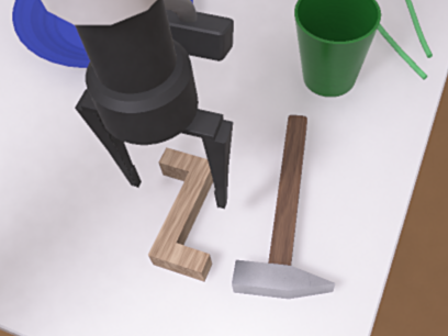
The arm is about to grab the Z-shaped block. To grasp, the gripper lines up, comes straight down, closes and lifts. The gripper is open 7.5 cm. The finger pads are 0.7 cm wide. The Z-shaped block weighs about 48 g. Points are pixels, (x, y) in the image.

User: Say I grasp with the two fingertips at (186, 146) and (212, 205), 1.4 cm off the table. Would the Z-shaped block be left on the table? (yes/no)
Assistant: yes
